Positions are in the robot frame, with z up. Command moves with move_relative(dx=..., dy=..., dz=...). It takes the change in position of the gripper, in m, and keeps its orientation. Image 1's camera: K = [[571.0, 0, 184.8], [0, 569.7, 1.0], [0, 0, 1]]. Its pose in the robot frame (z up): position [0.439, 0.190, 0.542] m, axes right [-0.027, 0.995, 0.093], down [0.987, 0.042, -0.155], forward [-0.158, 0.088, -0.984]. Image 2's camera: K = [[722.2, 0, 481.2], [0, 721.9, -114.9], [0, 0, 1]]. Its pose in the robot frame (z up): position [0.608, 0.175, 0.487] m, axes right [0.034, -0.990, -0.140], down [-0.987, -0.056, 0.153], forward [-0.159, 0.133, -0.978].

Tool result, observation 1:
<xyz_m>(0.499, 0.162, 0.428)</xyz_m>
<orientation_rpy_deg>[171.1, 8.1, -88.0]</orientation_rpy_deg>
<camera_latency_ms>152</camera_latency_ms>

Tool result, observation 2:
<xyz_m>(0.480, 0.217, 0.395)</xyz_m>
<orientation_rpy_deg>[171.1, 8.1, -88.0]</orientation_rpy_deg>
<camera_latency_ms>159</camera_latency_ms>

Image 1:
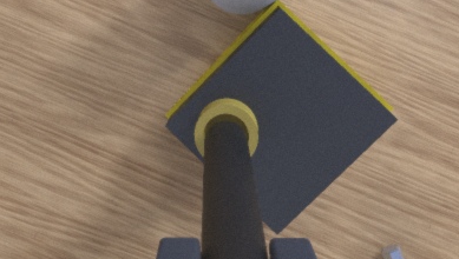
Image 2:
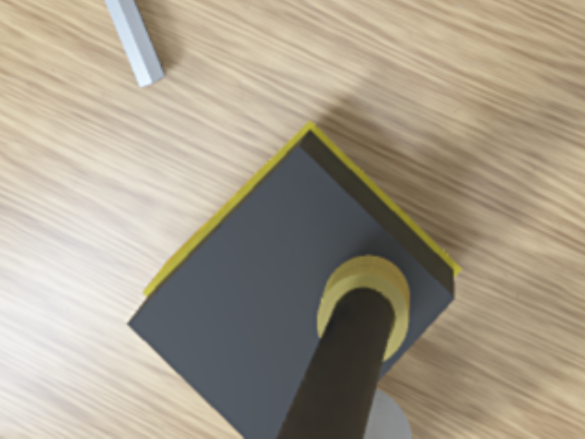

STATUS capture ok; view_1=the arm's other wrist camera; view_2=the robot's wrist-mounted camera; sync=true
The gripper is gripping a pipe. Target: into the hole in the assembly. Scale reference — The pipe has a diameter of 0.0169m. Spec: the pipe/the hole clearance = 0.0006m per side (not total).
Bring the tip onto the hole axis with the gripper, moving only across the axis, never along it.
move_relative(dx=-0.001, dy=0.000, dz=0.000)
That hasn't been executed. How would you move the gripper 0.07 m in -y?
move_relative(dx=0.000, dy=-0.070, dz=0.000)
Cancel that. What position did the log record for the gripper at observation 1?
(0.499, 0.162, 0.428)
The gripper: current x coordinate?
0.480
